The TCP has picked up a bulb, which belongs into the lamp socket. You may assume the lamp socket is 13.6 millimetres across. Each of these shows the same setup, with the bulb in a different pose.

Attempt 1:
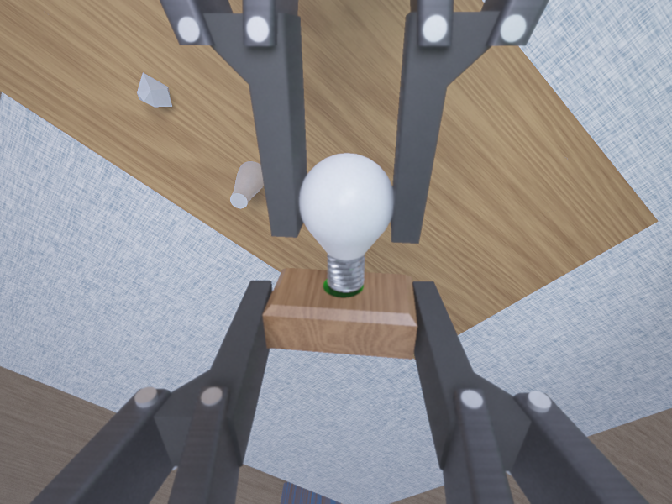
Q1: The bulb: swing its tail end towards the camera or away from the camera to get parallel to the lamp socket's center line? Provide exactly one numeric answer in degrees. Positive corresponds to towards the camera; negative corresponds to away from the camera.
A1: 0
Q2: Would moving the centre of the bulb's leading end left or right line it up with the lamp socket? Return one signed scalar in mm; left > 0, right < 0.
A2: 0.8
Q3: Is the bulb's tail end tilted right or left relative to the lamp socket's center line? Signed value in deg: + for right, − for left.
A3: 0
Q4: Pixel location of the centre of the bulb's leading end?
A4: (345, 282)
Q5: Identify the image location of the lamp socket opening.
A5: (343, 285)
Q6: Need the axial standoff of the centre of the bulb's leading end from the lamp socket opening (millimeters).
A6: 2.8 mm

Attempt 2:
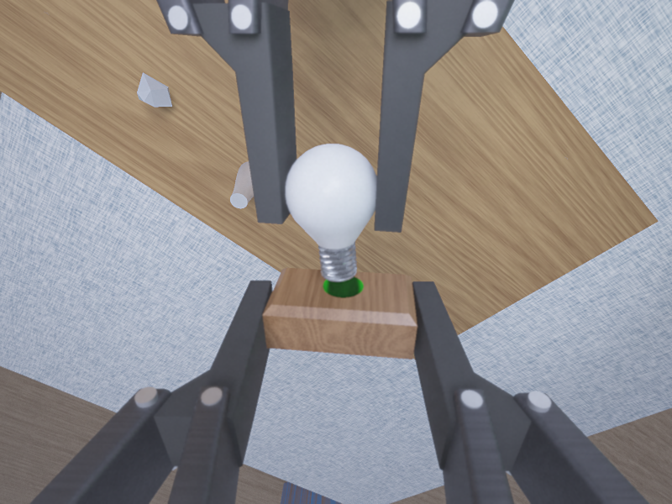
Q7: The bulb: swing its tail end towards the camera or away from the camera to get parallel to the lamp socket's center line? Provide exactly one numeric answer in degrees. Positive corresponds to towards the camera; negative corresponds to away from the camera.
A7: 1
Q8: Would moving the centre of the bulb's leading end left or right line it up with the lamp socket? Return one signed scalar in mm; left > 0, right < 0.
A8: -1.4
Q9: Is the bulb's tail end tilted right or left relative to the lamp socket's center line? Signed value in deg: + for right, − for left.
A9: -4
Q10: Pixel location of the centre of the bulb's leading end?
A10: (339, 272)
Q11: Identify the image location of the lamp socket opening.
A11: (343, 285)
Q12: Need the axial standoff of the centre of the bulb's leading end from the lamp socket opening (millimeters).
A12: 4.8 mm

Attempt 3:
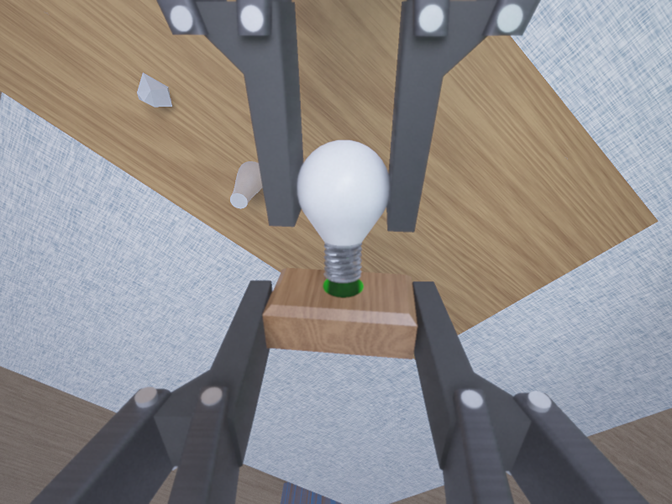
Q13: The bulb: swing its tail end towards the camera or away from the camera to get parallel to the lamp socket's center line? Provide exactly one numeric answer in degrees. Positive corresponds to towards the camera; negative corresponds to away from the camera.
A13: 10
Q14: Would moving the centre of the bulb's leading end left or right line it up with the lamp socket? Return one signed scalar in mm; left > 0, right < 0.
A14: -0.2
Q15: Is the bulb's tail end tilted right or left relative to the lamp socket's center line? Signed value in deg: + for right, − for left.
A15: 0
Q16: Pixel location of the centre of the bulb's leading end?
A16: (342, 275)
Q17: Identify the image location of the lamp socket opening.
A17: (343, 285)
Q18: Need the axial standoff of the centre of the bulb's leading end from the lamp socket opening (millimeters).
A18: 6.0 mm

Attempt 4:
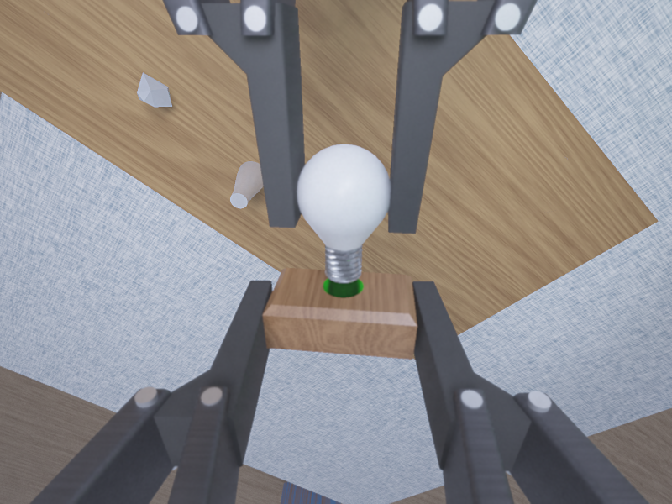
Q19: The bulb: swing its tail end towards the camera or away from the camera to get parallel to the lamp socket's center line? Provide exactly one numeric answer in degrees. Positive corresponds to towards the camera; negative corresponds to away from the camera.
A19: 0
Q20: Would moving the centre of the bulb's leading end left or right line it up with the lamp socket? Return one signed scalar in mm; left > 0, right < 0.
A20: 0.0
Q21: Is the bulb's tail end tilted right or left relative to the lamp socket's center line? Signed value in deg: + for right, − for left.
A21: 0
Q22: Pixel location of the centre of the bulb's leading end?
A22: (343, 273)
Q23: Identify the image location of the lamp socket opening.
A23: (343, 285)
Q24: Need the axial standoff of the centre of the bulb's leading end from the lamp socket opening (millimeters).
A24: 4.8 mm

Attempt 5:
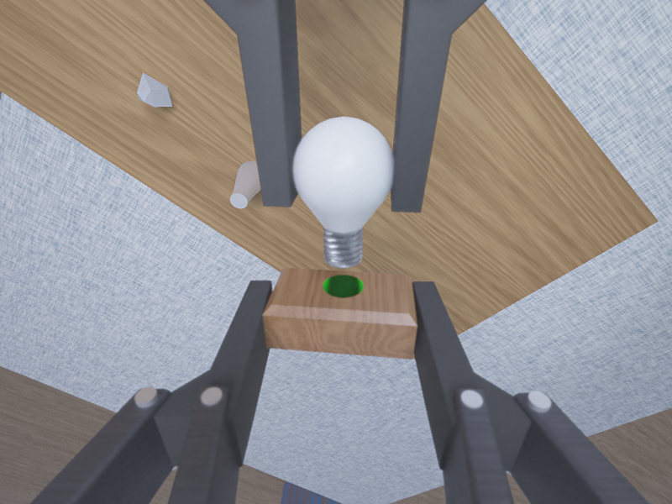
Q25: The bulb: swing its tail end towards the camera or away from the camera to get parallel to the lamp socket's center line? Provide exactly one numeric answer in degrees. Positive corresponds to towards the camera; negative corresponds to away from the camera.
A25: 0
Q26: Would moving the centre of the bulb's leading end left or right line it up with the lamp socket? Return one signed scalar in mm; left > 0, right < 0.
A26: -0.2
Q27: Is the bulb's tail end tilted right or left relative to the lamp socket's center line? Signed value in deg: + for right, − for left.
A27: 0
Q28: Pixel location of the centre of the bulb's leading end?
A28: (342, 258)
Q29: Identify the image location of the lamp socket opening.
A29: (343, 285)
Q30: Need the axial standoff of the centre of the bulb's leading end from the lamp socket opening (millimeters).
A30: 12.9 mm

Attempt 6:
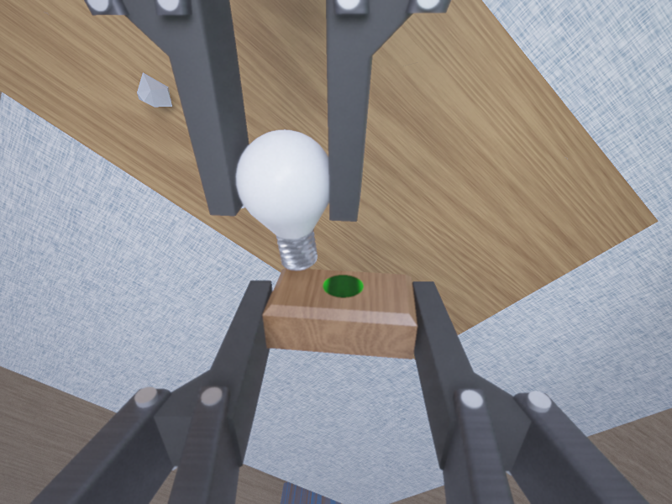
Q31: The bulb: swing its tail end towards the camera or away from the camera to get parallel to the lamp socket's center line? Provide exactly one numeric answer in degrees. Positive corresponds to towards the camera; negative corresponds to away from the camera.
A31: -5
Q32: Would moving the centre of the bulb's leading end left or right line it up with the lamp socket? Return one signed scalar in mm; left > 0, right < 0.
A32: -14.0
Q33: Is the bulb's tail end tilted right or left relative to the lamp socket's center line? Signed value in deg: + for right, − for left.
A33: -5
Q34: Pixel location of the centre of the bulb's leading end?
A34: (299, 260)
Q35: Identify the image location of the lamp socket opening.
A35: (343, 285)
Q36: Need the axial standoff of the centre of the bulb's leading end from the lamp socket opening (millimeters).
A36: 9.1 mm
